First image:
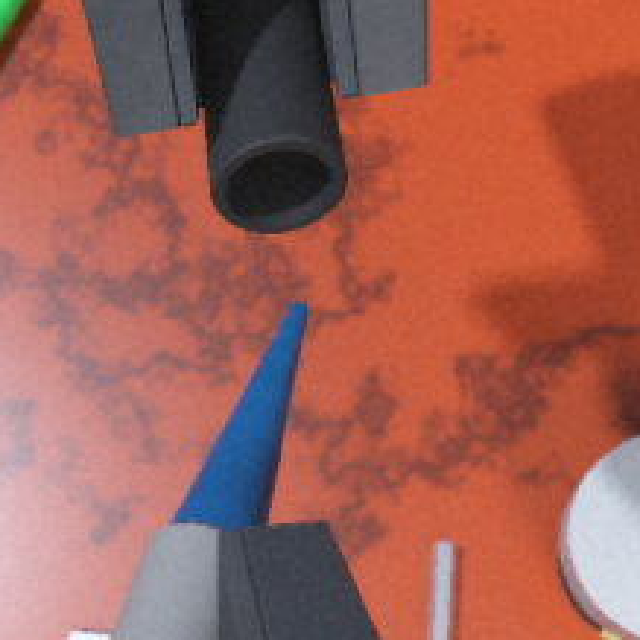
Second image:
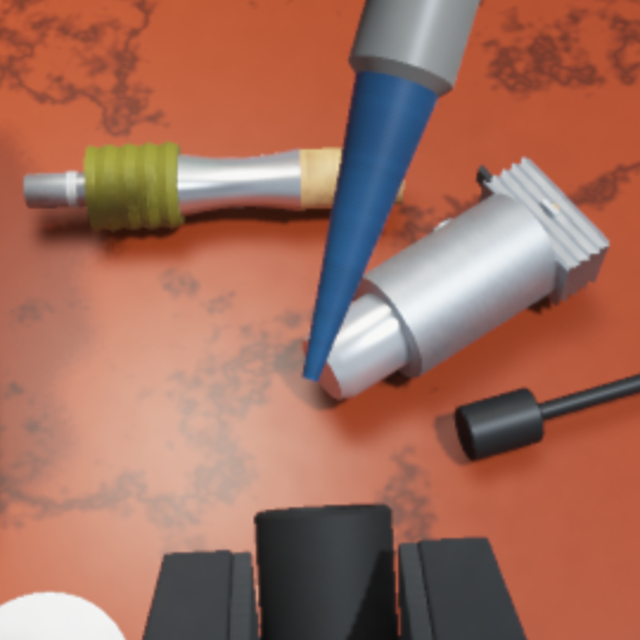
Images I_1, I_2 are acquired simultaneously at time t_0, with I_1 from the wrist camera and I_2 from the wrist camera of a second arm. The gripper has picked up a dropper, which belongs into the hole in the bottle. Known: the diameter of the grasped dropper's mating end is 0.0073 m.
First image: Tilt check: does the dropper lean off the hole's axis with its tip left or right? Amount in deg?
right, 20°
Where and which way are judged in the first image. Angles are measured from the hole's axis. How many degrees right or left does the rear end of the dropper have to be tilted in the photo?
20° right.
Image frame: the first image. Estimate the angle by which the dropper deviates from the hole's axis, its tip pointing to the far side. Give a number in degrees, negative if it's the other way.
+6
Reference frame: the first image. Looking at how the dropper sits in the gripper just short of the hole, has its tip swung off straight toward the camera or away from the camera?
Its tip has swung 6° away from the camera.
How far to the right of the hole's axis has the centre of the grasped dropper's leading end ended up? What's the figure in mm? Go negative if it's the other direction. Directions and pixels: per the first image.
+0.4
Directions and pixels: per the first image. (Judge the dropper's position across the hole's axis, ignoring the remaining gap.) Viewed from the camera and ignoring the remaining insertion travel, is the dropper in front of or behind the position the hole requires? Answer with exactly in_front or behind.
behind
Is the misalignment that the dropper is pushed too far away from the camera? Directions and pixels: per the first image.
Yes
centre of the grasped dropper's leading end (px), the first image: (300, 307)
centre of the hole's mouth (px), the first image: (279, 189)
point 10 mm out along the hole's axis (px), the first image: (290, 276)
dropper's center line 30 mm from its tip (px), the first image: (193, 600)
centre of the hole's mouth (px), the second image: (322, 508)
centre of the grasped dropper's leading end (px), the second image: (309, 379)
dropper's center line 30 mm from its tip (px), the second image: (411, 36)
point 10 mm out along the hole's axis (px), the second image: (315, 390)
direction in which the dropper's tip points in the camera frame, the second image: [-0.28, 0.95, 0.13]
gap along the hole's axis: 11.2 mm
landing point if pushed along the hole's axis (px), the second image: (317, 507)
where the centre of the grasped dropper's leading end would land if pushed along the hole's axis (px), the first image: (287, 211)
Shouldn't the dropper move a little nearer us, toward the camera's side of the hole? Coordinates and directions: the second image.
Yes
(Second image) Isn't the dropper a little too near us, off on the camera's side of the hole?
No
